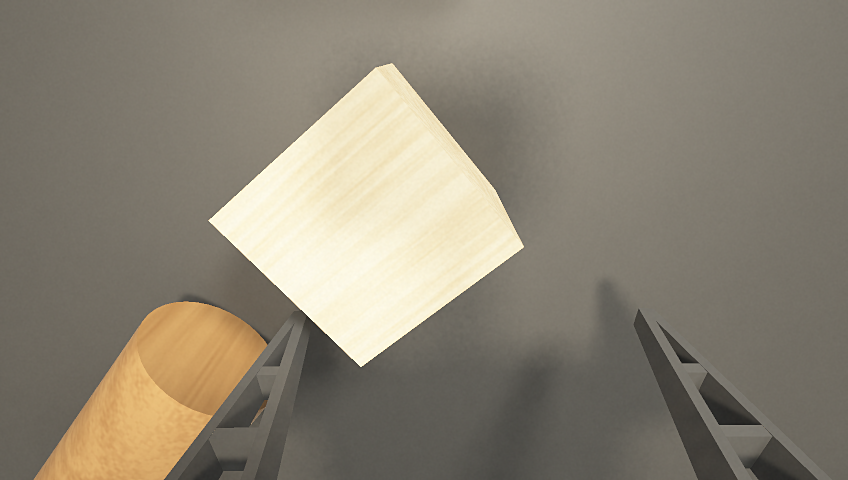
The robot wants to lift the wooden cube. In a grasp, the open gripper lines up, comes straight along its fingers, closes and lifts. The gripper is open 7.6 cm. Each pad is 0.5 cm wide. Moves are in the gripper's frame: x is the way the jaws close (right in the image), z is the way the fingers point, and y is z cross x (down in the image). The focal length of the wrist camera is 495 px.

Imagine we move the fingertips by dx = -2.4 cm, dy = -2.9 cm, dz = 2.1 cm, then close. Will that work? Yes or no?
Yes

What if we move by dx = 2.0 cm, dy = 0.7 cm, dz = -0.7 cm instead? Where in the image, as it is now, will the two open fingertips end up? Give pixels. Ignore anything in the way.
[395, 361] and [728, 358]
